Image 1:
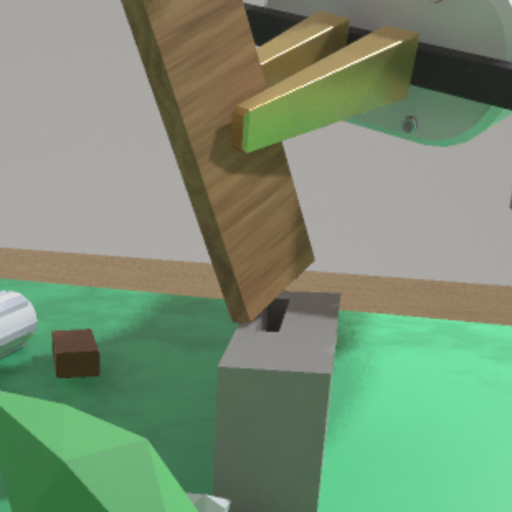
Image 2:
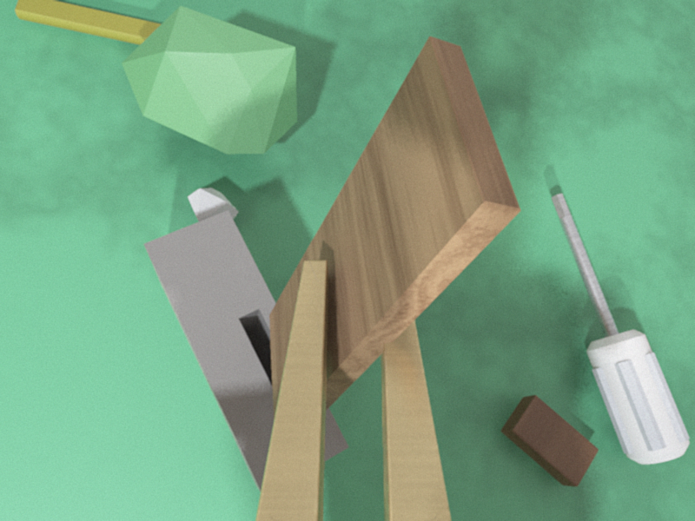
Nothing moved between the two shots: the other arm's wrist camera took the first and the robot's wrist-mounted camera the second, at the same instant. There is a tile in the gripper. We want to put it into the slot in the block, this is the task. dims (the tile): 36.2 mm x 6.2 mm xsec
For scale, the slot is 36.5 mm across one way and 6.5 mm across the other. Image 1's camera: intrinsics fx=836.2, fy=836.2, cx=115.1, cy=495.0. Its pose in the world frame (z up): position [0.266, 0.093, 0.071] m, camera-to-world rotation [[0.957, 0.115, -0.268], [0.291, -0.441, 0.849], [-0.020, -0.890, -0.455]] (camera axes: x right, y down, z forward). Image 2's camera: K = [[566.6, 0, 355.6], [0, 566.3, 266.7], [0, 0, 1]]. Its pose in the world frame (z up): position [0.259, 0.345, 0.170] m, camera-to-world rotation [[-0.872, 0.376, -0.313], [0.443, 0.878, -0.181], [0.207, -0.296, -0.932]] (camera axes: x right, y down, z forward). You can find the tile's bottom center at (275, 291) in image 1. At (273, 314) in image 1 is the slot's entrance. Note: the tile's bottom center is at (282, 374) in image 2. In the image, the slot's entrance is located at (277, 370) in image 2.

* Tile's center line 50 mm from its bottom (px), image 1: (220, 114)
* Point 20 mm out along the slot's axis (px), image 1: (278, 242)
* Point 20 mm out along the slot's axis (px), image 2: (283, 360)
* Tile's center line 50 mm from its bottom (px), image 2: (354, 275)
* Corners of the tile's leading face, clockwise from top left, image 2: (269, 315), (289, 317), (297, 439), (274, 439)
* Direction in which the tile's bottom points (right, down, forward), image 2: [-0.39, 0.55, 0.74]
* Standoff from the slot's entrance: 6.1 mm
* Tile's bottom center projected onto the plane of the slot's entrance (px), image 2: (280, 376)
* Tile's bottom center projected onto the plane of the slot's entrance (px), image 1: (273, 312)

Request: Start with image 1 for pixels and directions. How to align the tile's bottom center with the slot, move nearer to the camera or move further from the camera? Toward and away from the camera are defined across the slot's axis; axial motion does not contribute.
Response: Nearer

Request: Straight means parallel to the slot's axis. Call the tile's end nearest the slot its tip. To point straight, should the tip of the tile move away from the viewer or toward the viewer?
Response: toward

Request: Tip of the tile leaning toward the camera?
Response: No

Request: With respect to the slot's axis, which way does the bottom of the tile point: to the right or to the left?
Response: Right

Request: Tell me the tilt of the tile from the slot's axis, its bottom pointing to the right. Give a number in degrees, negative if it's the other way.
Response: 20

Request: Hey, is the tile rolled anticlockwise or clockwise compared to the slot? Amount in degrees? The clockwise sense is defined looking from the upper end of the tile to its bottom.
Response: Clockwise, 27 degrees
